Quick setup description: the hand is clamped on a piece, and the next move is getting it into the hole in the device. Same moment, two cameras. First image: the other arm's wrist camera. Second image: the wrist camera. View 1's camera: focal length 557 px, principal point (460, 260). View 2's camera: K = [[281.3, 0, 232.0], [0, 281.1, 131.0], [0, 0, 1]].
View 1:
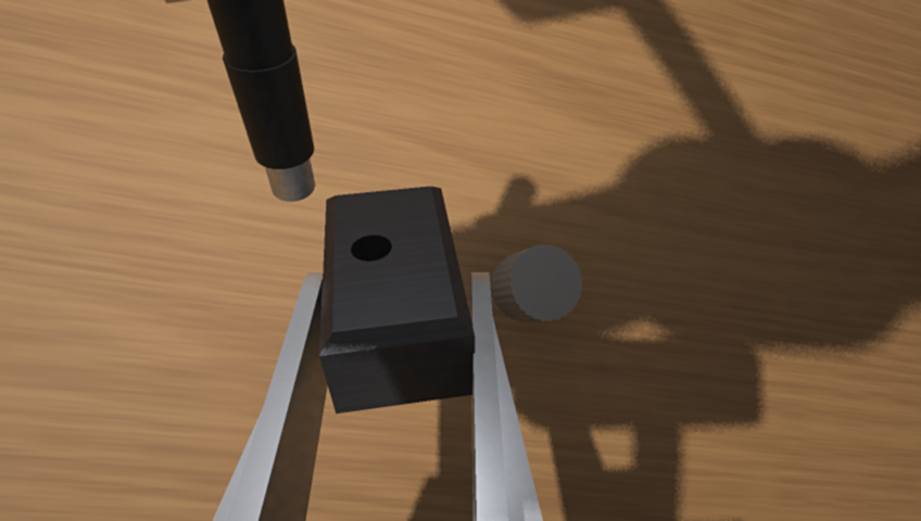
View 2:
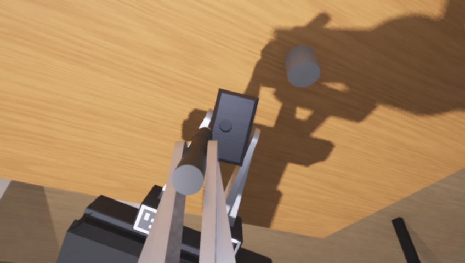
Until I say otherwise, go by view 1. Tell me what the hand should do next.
Tilt the piece's rear end 6.3 degrees to the far side, pivoting on its tip. Shift the piece 9 mm right and 3 mm to the far side. Then push it straight in.
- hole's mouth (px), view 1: (371, 247)
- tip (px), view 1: (294, 188)
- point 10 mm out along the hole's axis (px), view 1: (363, 196)
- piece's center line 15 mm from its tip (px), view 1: (268, 88)
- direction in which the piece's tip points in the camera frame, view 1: [-0.02, 0.67, 0.74]
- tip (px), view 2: (205, 132)
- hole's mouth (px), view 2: (225, 125)
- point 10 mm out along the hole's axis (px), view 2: (225, 127)
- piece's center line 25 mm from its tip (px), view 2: (199, 146)
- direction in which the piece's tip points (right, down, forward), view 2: [-0.02, -0.21, 0.98]
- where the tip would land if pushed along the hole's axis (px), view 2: (207, 129)
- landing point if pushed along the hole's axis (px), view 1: (314, 270)
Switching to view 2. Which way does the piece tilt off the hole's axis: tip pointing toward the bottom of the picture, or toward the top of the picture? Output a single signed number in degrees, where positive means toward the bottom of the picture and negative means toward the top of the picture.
-6.3
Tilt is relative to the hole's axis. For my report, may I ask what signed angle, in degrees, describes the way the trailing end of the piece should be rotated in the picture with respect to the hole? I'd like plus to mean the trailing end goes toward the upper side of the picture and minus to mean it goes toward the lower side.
+6.3°
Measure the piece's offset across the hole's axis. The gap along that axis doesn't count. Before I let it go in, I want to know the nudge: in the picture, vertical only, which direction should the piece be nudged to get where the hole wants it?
Up
